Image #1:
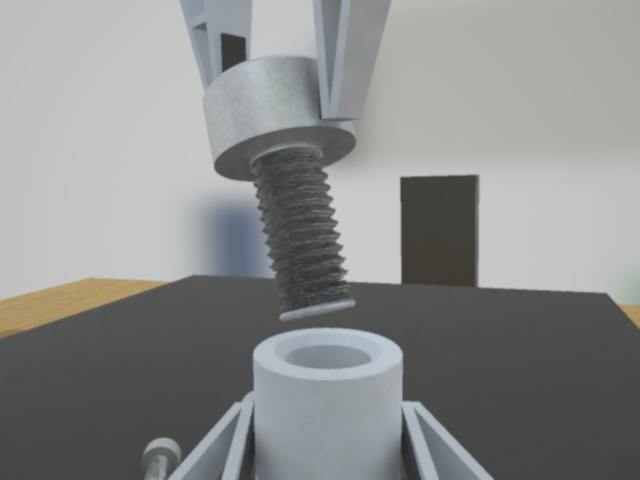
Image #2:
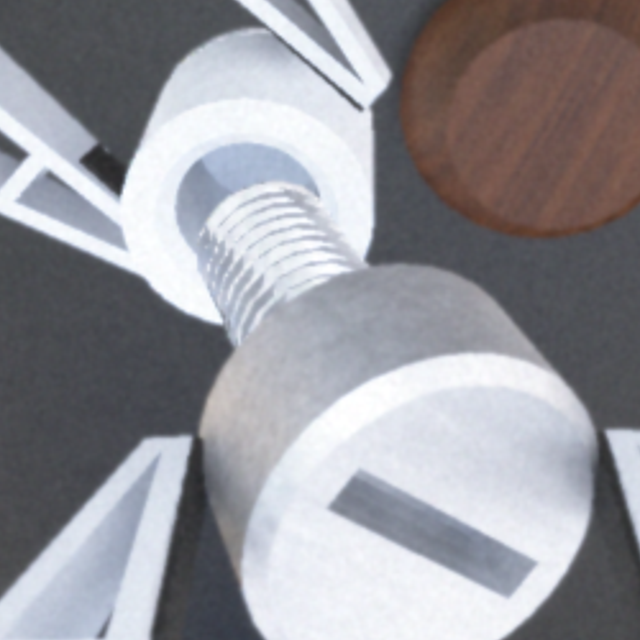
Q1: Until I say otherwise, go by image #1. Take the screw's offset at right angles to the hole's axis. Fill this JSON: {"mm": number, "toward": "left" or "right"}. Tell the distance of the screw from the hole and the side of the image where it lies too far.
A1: {"mm": 1.9, "toward": "left"}

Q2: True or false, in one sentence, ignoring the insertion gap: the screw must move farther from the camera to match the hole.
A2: False, it must not move farther from the camera.

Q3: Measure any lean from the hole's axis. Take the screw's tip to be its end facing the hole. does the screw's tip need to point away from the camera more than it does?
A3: yes

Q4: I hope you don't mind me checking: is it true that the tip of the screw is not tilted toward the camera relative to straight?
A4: No

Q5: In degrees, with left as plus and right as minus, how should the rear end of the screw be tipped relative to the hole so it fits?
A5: -12°

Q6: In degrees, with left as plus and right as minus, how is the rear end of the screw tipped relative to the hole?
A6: +12°

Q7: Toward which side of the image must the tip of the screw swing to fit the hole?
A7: Left
